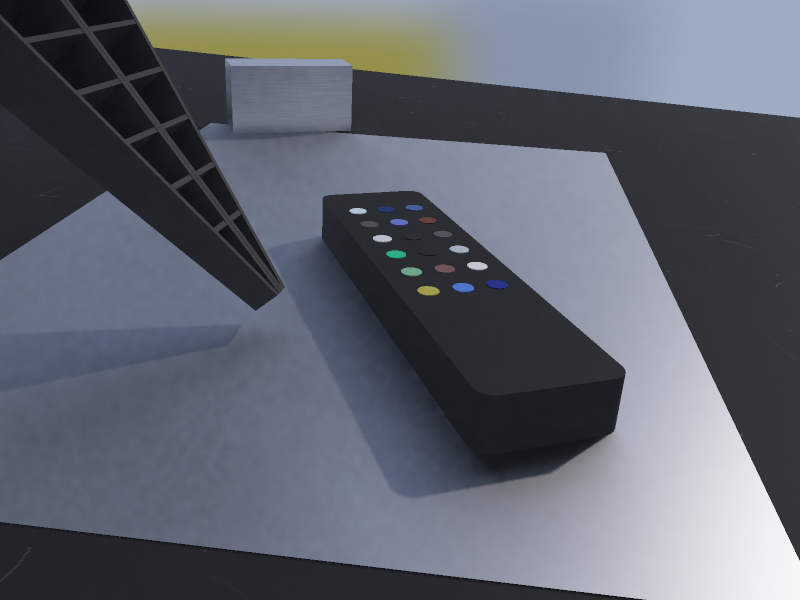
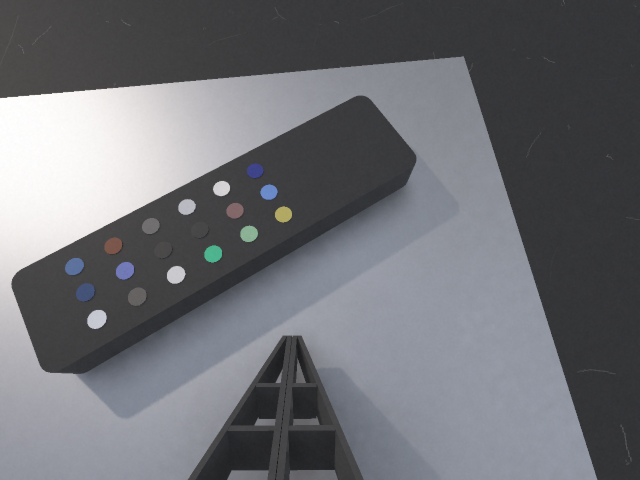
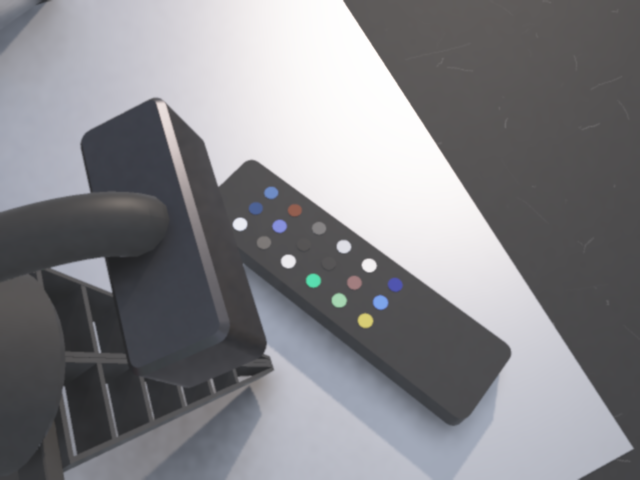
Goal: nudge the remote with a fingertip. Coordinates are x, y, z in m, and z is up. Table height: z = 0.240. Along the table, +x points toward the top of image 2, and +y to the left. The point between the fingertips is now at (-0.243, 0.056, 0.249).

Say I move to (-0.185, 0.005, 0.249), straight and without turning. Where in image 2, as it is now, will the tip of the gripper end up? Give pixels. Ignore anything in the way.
(412, 209)

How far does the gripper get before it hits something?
All the way

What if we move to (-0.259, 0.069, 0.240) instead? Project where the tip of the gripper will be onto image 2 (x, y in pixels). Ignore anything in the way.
(259, 390)

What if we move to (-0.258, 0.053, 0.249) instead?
(298, 387)

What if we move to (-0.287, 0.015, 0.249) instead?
(409, 477)

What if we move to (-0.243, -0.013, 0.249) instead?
(471, 346)

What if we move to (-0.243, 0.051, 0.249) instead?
(304, 346)

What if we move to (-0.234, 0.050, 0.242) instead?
(308, 325)
